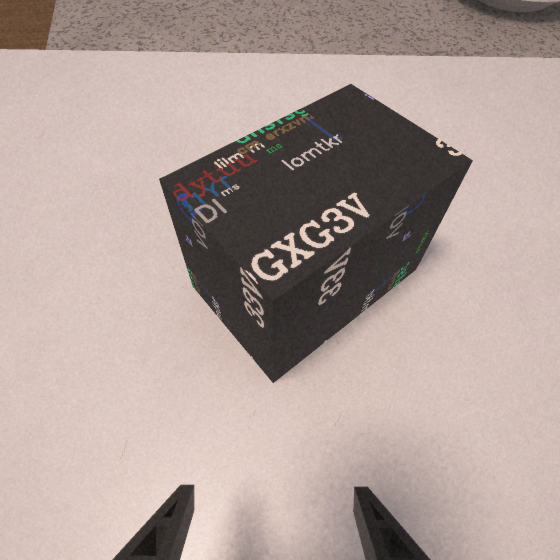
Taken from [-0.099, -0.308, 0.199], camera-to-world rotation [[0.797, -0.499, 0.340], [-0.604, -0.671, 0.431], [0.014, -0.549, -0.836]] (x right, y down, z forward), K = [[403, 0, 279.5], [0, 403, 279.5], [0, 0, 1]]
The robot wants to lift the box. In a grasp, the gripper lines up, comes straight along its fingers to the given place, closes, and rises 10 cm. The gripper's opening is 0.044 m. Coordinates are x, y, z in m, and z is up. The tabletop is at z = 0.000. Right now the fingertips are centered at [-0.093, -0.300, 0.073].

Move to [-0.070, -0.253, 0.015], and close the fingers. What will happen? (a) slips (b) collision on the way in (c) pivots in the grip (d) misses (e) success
d
